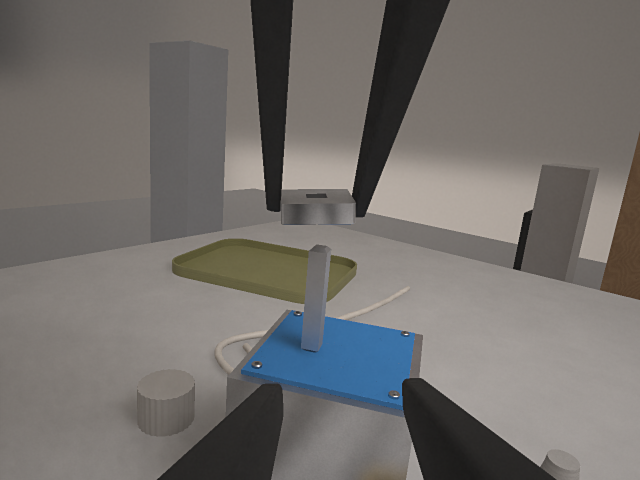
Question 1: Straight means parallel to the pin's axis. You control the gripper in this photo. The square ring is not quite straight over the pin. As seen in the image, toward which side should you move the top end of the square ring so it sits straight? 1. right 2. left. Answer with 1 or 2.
1
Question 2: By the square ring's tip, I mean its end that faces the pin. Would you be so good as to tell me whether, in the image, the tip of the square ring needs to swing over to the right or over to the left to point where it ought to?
It needs to swing 5° over to the left.
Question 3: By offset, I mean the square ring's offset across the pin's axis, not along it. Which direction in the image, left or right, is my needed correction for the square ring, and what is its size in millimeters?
Right, 3.3 mm
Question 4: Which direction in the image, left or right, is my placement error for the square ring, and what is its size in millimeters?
Left, 3.3 mm
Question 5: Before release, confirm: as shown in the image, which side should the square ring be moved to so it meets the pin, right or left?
Right
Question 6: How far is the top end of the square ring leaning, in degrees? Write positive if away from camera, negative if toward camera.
-3°
